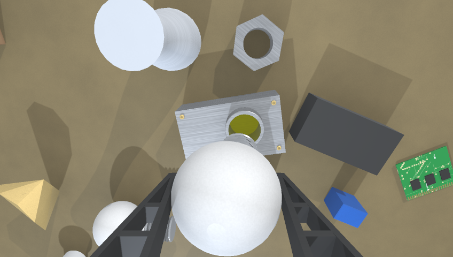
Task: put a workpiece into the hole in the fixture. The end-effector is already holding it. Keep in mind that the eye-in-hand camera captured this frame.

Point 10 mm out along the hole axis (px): [244, 134]
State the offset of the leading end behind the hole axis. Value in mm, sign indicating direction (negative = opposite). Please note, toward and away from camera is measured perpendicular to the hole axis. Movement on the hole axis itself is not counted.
2.6
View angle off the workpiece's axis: 22°
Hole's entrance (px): [244, 130]
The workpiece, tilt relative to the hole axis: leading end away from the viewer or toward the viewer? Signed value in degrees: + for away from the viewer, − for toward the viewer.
1
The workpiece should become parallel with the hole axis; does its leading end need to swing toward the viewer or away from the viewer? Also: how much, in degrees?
Toward, 1°
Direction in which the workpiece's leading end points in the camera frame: [0.15, -0.28, 0.95]
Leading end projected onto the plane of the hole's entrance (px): [239, 133]
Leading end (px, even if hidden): [239, 150]
